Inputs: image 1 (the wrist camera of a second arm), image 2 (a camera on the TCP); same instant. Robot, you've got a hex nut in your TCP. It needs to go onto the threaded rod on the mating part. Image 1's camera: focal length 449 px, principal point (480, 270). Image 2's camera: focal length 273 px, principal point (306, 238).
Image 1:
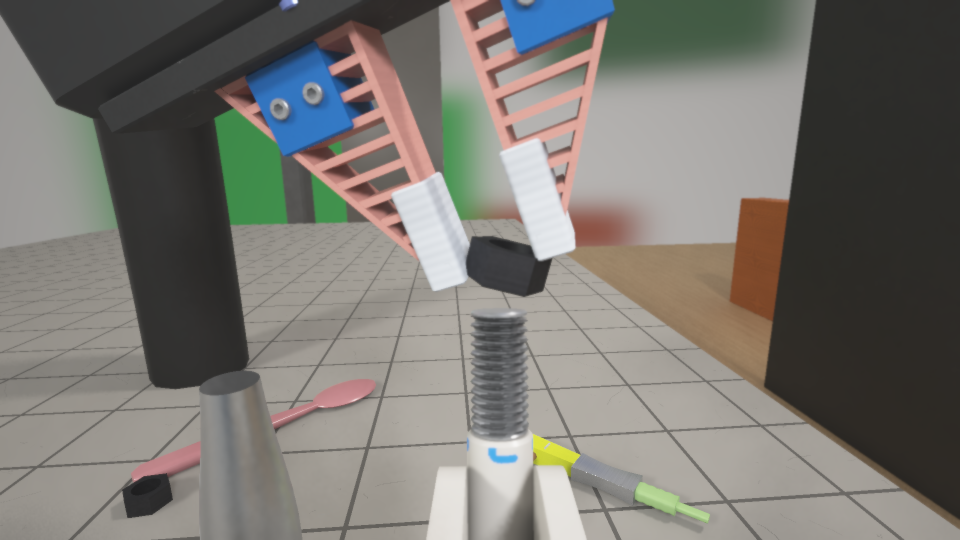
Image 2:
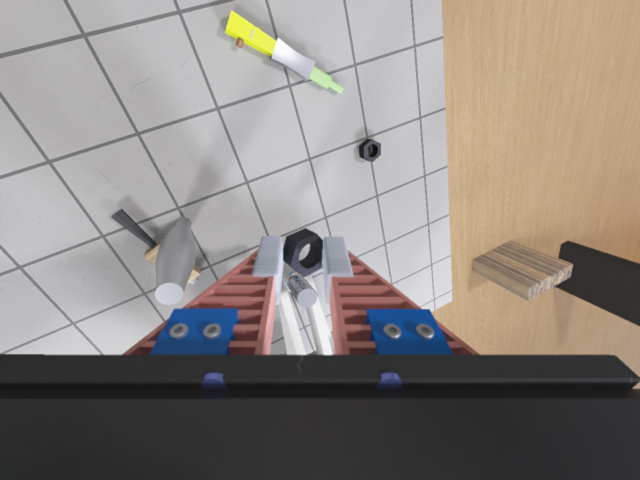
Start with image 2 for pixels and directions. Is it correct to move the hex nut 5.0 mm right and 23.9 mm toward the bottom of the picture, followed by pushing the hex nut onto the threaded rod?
Not yet. Tilt the hex nut's rear end 17° left and 9° toward the top of the picture, pivoting on its leading end. Then make that move, and push it straight on.
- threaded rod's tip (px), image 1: (498, 310)
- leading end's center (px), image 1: (502, 282)
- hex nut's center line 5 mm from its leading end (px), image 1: (508, 261)
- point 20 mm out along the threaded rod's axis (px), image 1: (498, 193)
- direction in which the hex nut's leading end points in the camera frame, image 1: [-0.23, 0.95, 0.23]
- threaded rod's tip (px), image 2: (307, 298)
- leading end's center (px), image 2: (299, 248)
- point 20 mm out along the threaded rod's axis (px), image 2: (322, 317)
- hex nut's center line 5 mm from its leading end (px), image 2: (305, 252)
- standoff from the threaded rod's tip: 4.0 mm
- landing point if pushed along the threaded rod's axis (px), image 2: (296, 247)
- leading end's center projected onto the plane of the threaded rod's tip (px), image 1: (503, 300)
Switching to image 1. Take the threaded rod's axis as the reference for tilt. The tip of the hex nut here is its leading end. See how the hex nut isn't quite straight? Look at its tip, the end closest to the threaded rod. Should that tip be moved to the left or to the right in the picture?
Right
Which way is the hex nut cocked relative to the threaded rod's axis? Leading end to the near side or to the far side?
far side
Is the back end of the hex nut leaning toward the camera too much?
Yes
